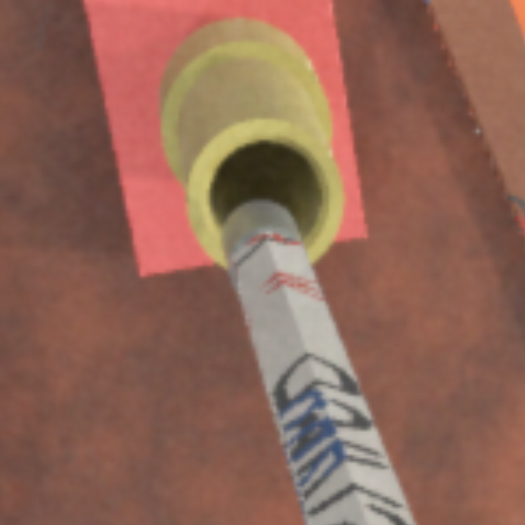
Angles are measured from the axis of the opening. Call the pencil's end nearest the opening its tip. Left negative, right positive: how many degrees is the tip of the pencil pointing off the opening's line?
-2°
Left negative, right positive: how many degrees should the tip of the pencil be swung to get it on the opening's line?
2°
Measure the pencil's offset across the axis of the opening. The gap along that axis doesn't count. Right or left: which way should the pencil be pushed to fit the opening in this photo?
It should be pushed to the right.
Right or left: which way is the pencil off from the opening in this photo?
It's off to the left.
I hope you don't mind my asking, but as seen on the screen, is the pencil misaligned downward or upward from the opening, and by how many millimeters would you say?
Downward, 3 mm
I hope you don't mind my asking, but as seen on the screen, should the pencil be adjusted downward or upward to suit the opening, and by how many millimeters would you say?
Upward, 3 mm
